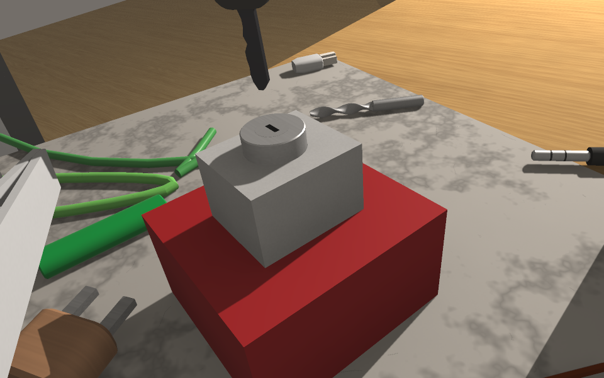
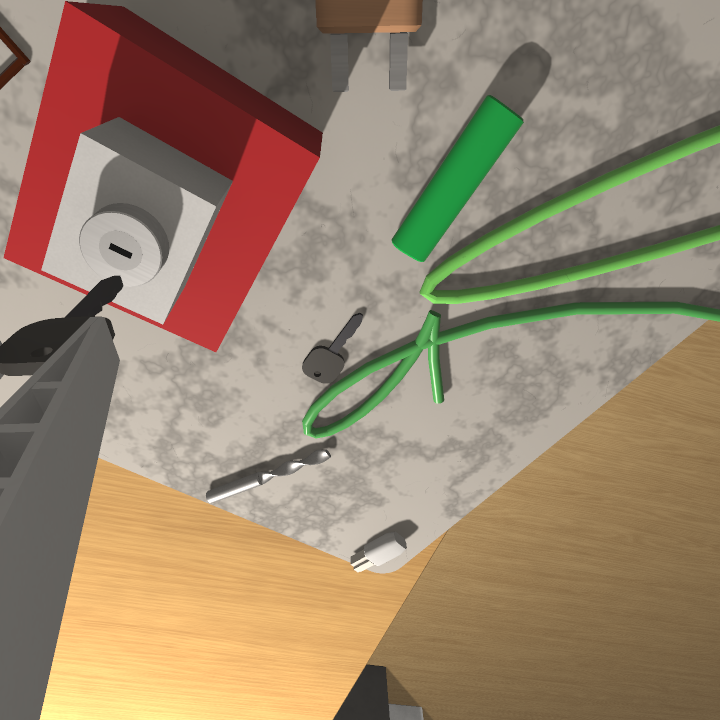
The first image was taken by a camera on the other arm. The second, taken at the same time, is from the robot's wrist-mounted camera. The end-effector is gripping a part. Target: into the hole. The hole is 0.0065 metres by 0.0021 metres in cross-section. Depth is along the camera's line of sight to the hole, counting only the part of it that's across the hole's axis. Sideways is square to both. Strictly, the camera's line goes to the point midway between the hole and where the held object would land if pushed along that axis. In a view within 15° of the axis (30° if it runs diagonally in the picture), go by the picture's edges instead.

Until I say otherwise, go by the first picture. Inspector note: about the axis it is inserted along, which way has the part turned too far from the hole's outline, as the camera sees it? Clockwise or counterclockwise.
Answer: counterclockwise
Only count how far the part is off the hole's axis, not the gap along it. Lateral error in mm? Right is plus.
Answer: -1.2 mm
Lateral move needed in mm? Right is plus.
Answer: 1.2 mm
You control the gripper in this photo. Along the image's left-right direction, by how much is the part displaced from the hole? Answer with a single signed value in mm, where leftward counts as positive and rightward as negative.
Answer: +1.2 mm
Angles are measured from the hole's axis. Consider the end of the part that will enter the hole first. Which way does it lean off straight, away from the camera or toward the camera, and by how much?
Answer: Away from the camera, 2°
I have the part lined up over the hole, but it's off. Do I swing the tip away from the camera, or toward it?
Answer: Toward the camera.
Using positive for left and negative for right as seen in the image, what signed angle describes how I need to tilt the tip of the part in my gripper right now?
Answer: 2°
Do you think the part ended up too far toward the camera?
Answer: No
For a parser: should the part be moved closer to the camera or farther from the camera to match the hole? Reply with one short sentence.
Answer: It should be moved closer to the camera.
